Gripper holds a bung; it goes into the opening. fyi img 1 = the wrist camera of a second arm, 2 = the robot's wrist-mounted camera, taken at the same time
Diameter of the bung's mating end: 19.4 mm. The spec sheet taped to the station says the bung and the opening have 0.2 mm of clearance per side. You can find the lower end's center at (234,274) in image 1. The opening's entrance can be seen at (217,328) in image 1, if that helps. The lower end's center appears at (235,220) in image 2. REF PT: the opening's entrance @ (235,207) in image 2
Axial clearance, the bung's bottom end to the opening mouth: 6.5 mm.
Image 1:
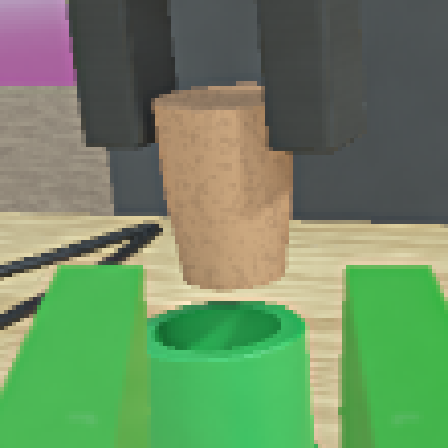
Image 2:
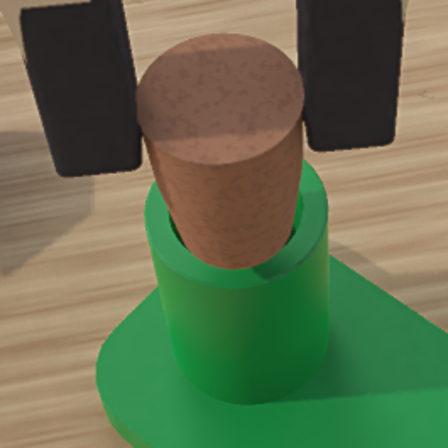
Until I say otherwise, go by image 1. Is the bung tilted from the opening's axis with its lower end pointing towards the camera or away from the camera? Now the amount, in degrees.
0.2° away
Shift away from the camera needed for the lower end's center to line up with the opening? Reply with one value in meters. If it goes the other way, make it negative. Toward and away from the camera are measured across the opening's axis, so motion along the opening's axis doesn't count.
-0.0058
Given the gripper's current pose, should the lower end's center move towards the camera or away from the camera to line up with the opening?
towards
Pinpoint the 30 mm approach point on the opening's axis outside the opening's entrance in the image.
(199,133)
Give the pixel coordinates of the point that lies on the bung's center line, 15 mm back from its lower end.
(228,179)
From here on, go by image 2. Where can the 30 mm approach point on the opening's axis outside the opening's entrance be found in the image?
(220,74)
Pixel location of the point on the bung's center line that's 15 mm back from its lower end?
(227,156)
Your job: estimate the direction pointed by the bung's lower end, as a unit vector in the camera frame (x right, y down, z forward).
[0.08, 0.59, 0.80]
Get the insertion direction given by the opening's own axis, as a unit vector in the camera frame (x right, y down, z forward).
[0.07, 0.60, 0.80]
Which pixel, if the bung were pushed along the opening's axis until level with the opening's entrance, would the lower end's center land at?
(238,245)
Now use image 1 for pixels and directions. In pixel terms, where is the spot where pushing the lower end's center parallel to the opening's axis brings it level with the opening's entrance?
(238,314)
